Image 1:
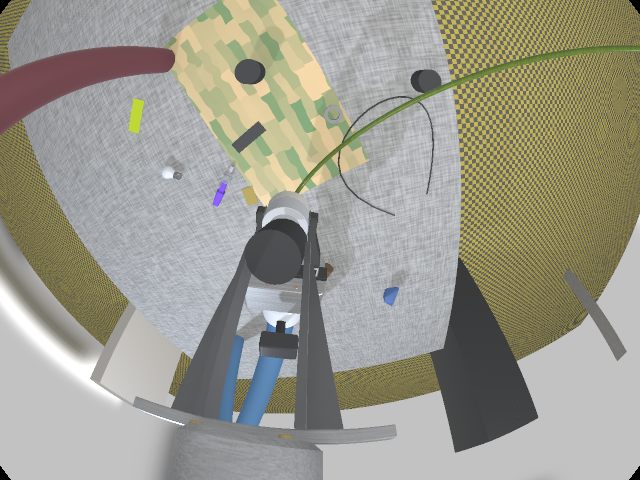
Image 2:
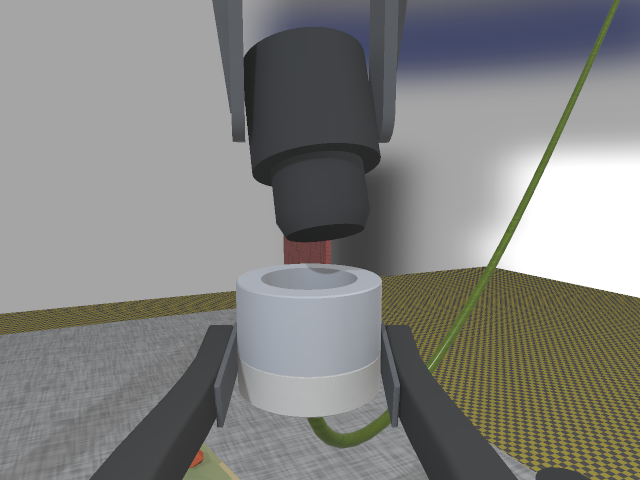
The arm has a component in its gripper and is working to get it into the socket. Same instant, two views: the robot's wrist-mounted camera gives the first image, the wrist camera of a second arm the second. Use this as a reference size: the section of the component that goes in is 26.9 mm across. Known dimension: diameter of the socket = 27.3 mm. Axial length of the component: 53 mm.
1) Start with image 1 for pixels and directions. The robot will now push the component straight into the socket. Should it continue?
No. Swing the component's back end 9° right and 19° farther from the camera, pivoting on its tip. Shift the component 4 mm left and 2 mm farther from the camera. Then guide it straight in.
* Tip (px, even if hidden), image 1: (288, 235)
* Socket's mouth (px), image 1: (284, 227)
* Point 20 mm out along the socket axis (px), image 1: (281, 241)
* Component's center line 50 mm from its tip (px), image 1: (273, 256)
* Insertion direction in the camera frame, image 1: [0.00, -0.61, 0.80]
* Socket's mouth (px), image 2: (309, 277)
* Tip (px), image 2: (325, 233)
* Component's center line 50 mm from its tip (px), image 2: (304, 73)
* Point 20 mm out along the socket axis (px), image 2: (308, 207)
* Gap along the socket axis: 12 mm
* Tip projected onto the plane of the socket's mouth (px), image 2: (325, 276)
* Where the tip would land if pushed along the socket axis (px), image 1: (289, 227)
